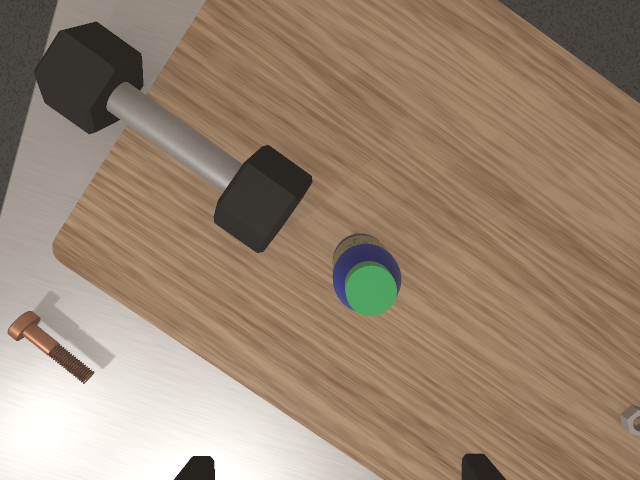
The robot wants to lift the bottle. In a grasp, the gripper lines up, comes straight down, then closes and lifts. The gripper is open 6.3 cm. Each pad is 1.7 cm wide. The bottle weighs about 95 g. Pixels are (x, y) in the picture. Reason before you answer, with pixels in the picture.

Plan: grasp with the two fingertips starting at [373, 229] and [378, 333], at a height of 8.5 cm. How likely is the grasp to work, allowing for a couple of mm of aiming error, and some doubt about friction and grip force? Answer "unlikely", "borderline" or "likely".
Way in: clear.
The fingers overlap it by 3.0 cm from their tips.
Width at the pads: 3.7 cm
Once gripped, the pads press on it about 25° from head-on.
Weight: about 95 g
Center of mass: [364, 271], 0.5 cm horizontally from the middle of where it's gripped
The pads can hold that.
Answer: likely
